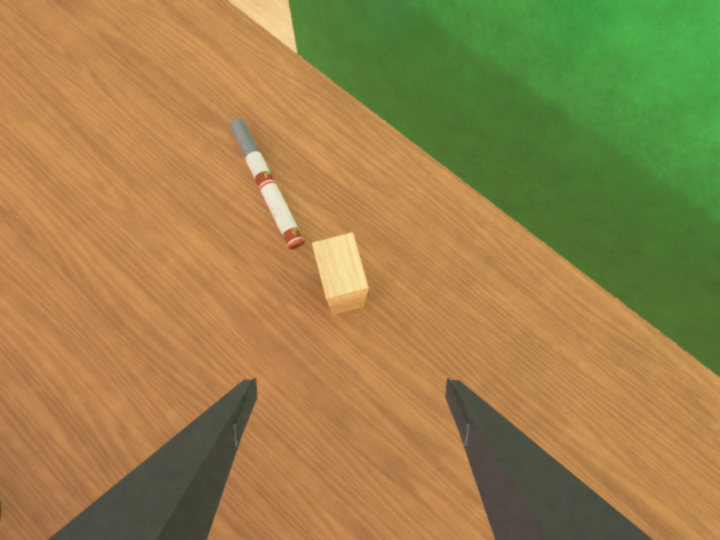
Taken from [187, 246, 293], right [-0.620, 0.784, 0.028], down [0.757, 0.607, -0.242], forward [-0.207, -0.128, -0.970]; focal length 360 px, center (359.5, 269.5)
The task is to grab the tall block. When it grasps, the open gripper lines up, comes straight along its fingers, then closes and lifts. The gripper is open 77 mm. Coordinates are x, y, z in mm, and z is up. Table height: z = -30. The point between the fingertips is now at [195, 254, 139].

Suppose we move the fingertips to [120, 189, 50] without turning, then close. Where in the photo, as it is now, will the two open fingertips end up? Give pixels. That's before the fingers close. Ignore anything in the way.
[291, 232] and [399, 233]

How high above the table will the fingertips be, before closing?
80 mm

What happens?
It's held firmly, and lifts cleanly.

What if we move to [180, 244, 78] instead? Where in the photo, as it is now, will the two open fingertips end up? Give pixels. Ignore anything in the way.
[288, 348] and [420, 349]

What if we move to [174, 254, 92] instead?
[304, 349] and [445, 349]
